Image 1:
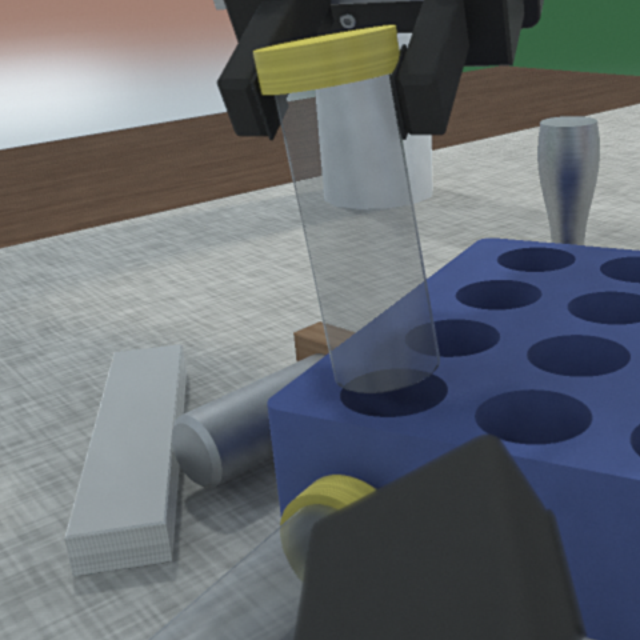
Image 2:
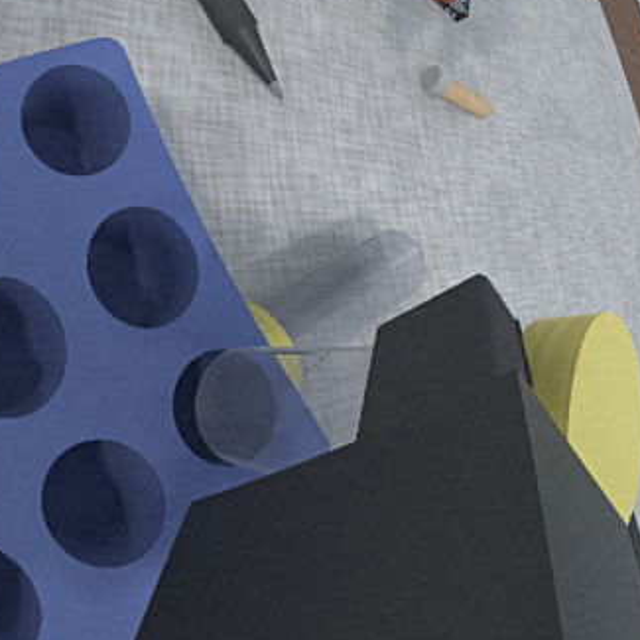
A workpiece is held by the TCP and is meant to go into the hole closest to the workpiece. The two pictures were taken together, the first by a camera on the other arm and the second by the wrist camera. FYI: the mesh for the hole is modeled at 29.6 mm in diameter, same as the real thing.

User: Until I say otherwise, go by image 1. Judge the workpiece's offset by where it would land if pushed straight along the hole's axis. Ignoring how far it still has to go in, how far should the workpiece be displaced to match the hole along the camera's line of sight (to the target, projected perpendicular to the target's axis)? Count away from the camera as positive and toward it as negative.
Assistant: +1 mm

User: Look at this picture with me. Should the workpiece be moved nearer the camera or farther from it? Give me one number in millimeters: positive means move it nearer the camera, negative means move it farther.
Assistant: -1 mm

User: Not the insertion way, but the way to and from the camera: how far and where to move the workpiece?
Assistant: 1 mm farther from the camera

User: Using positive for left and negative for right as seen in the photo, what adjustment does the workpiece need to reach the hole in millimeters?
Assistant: -1 mm

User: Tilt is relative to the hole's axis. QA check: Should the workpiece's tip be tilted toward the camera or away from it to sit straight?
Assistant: The tip should be tilted 2° away from the camera.

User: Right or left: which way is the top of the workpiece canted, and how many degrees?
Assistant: Left, 6 degrees
